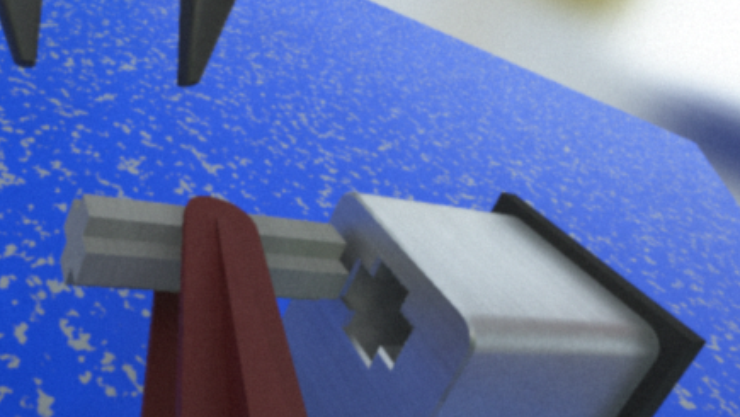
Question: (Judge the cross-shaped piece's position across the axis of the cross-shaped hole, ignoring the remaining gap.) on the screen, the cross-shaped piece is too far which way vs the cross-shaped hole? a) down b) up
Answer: b

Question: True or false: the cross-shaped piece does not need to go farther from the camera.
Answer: True

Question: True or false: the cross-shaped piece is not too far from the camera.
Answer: False

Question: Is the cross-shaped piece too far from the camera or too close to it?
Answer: Too far from the camera, by 11.9 mm.
